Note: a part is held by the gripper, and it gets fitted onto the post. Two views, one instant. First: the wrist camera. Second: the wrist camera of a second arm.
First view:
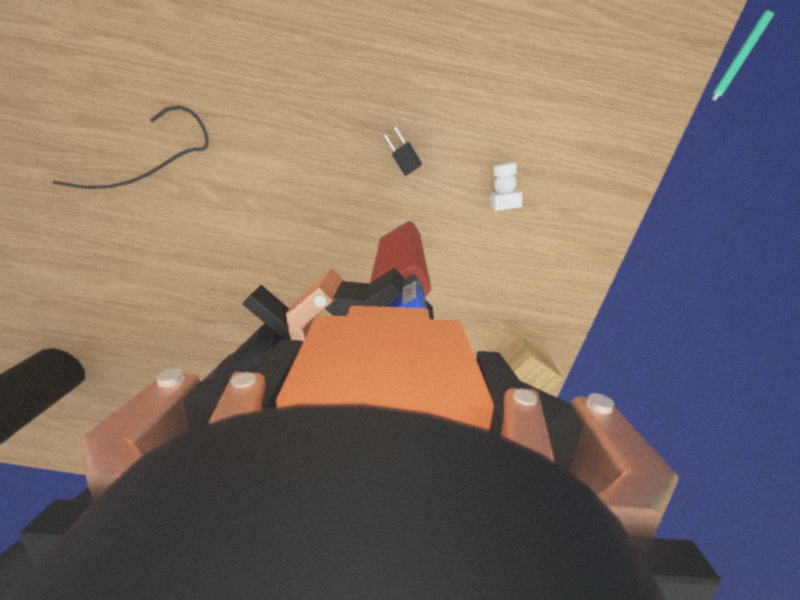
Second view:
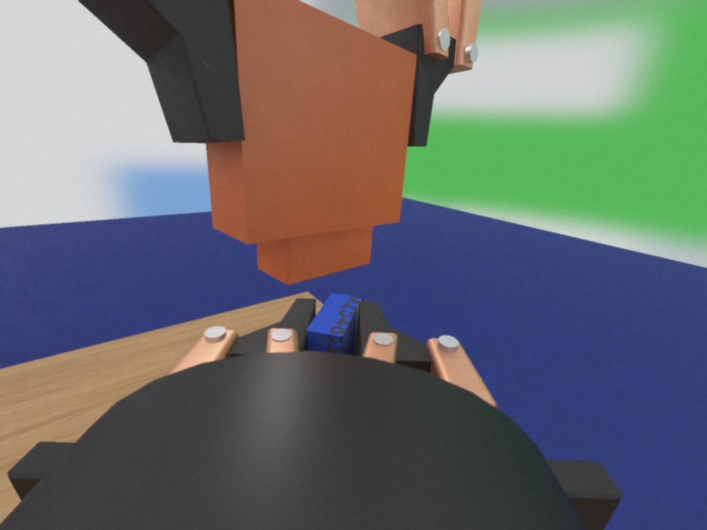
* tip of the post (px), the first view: [398, 319]
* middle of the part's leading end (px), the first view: [388, 324]
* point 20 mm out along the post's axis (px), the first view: [397, 346]
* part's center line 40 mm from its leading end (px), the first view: [386, 397]
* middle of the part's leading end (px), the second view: [316, 265]
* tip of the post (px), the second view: [336, 312]
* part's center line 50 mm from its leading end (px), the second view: [321, 43]
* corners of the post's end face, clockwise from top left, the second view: [331, 292], [361, 297], [343, 336], [305, 330]
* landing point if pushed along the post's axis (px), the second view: [316, 309]
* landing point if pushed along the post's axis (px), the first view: [389, 309]

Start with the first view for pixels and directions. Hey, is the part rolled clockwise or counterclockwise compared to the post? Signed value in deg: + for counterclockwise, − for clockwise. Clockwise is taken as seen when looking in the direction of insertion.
-34

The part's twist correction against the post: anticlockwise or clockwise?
The twist correction is anticlockwise.

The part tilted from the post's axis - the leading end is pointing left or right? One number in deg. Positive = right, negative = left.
-1

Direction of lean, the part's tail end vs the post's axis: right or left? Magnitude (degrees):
right, 1°

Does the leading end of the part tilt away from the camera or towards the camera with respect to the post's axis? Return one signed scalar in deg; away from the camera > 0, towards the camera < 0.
+1

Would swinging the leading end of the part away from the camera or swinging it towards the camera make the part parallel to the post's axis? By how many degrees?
towards, 1°

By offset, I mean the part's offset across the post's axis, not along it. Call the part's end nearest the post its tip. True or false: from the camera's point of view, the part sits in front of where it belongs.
True

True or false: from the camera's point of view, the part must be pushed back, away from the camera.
True

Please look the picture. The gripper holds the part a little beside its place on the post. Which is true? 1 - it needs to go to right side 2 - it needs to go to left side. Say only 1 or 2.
1

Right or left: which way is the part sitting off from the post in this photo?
left
